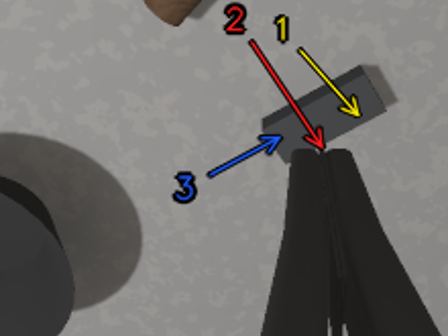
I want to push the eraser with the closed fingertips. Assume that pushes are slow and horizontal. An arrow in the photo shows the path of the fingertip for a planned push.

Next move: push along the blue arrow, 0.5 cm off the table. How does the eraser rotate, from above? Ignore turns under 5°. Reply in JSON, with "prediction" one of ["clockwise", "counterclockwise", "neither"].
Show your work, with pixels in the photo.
The push goes from [209, 174] to [279, 137].
In the photo, it goes mostly right.
The center of mass is at [322, 115].
The push's line passes through the center of mass.
Pushing right, through the center of mass, slides it with almost no turn.
Answer: {"prediction": "neither"}
